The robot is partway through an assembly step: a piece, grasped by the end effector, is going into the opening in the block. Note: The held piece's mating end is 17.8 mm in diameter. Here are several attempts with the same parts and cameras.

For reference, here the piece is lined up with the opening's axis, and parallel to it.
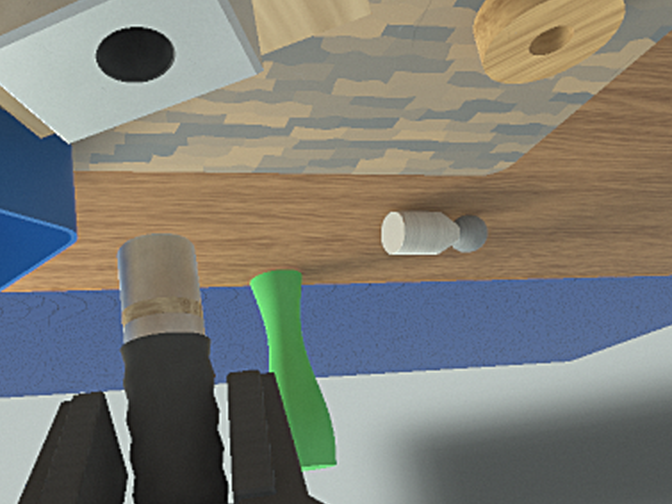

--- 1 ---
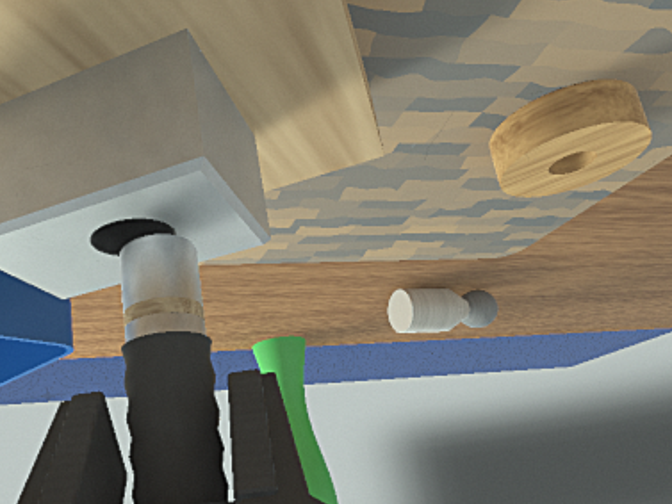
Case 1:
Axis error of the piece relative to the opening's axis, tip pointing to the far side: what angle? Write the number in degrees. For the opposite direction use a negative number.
1.6
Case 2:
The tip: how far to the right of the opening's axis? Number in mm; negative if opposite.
5.3
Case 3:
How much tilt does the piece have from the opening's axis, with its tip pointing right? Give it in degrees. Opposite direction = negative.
0.5
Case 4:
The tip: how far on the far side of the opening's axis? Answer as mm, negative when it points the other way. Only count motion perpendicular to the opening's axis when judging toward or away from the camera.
-0.9
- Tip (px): (157, 251)
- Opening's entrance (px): (133, 238)

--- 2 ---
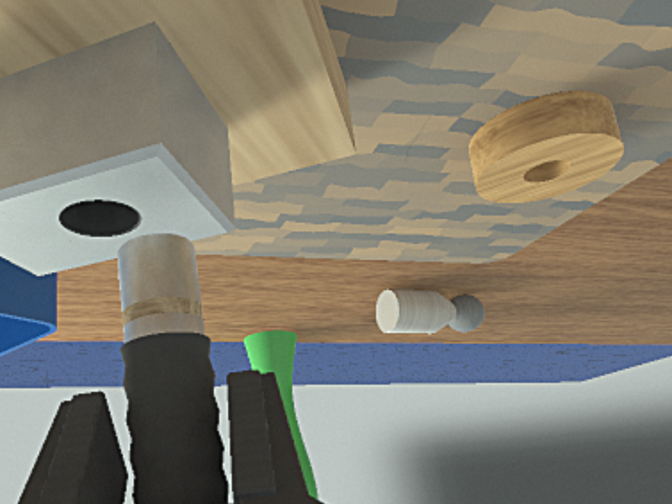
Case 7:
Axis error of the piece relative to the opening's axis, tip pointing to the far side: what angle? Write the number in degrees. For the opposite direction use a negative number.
0.8
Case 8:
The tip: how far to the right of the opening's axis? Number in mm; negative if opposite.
12.8
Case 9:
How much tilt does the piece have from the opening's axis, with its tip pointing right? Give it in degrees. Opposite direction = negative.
-3.2
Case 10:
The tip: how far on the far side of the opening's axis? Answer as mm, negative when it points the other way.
-9.0
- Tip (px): (155, 249)
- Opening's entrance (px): (100, 219)

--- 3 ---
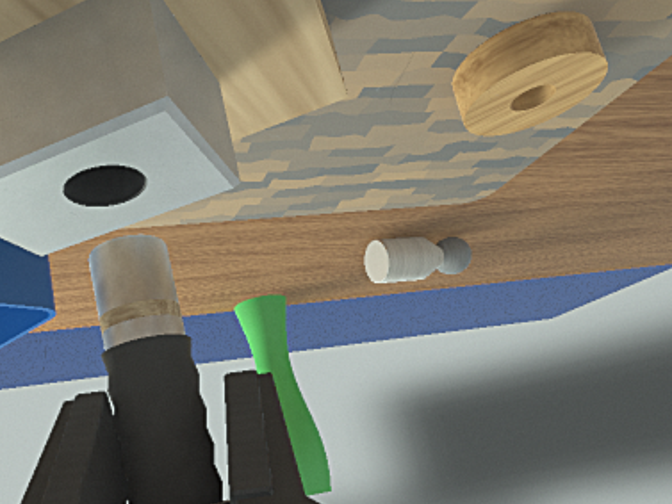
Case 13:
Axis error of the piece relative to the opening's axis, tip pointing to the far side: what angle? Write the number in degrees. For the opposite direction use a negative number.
-0.6
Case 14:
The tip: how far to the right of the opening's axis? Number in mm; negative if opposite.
2.6
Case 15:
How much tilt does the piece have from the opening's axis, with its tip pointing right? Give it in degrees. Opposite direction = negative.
-1.9
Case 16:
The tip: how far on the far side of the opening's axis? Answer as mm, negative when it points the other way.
-3.9
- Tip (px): (127, 250)
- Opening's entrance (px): (105, 187)

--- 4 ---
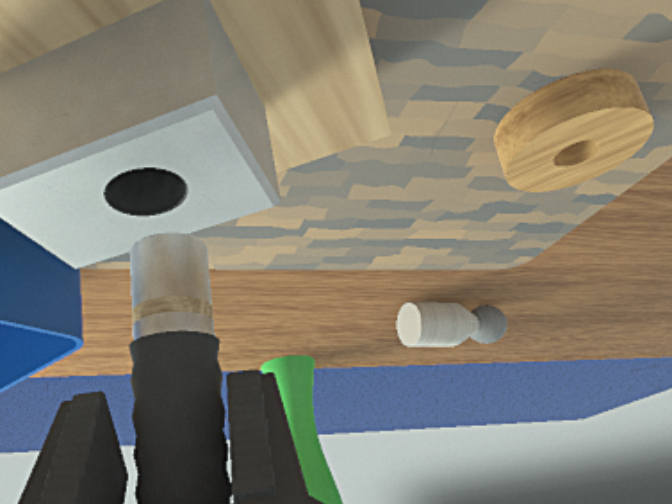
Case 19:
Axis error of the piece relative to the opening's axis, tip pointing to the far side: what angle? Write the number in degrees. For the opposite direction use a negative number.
-3.9
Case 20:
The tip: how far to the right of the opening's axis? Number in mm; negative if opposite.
3.9
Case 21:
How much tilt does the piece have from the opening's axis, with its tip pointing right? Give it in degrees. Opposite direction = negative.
1.7
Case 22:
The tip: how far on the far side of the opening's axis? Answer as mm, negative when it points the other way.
0.0
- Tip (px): (168, 249)
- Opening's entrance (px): (146, 193)

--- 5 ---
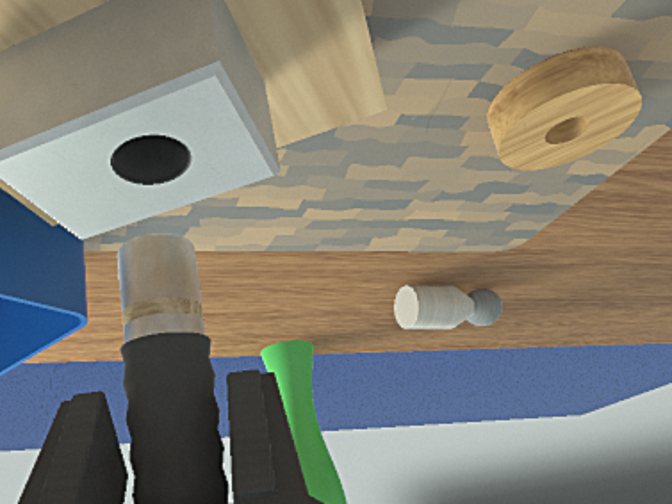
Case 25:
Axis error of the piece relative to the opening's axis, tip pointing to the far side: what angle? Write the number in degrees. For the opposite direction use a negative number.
-4.5
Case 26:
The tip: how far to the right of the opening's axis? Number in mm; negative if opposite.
-1.0
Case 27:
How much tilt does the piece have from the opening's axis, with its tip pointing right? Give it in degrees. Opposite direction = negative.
-0.4
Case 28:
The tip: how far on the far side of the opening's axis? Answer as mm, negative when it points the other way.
-2.8
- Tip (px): (155, 249)
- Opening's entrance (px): (151, 161)

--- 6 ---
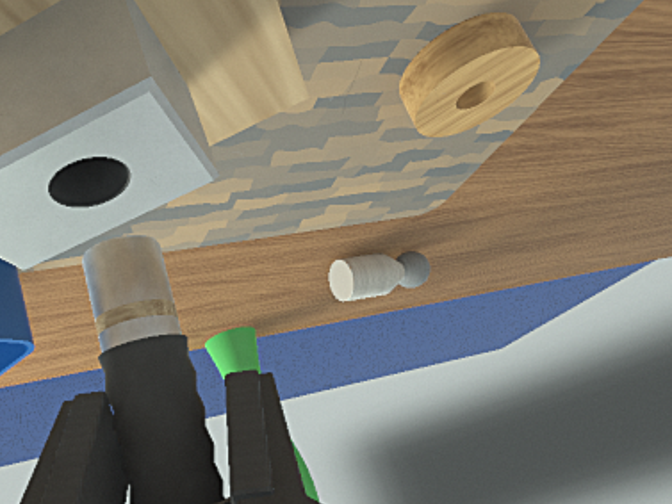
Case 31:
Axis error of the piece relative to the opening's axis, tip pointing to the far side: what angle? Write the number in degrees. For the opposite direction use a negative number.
-6.7
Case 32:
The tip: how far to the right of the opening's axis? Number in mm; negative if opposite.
2.5
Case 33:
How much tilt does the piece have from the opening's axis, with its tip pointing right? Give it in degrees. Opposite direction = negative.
2.8
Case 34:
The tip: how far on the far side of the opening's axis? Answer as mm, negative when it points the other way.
-3.5
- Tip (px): (120, 251)
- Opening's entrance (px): (90, 183)

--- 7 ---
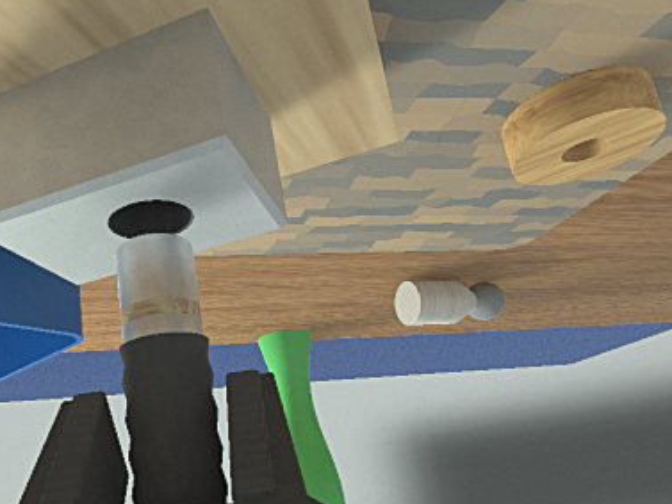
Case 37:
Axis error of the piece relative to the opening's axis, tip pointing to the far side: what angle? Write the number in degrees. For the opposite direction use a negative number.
0.1
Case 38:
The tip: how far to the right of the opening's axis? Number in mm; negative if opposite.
0.0
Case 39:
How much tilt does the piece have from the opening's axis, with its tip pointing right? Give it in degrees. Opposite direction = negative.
-0.2
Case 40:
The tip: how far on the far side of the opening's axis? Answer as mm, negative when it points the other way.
0.1
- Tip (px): (154, 249)
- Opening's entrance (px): (151, 221)
